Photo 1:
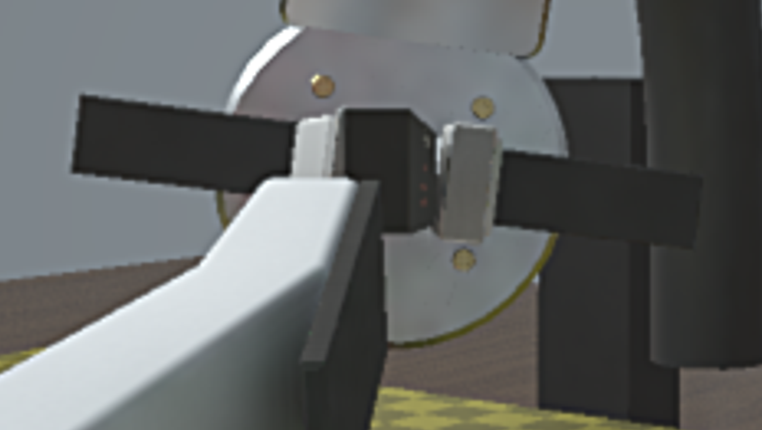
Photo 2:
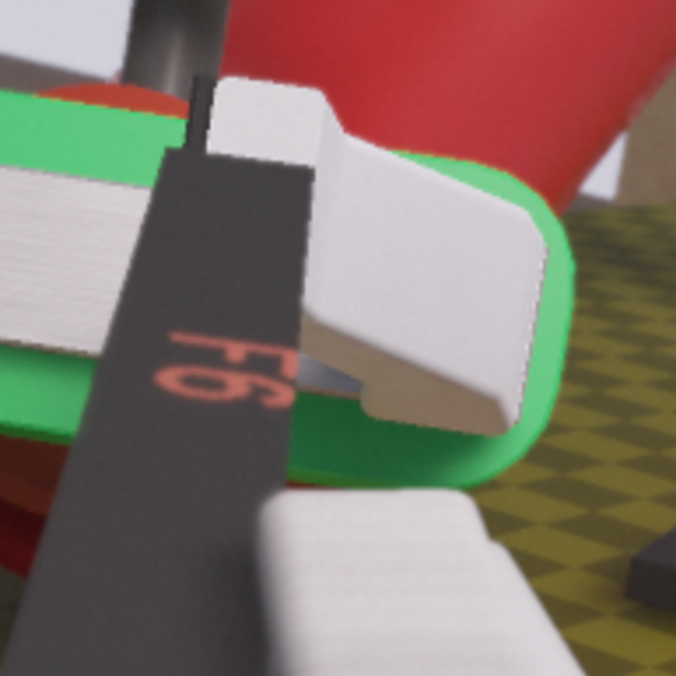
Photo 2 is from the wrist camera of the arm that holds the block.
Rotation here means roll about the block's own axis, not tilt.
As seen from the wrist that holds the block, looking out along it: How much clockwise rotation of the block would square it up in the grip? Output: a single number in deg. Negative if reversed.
-7.0

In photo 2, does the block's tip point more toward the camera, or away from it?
away
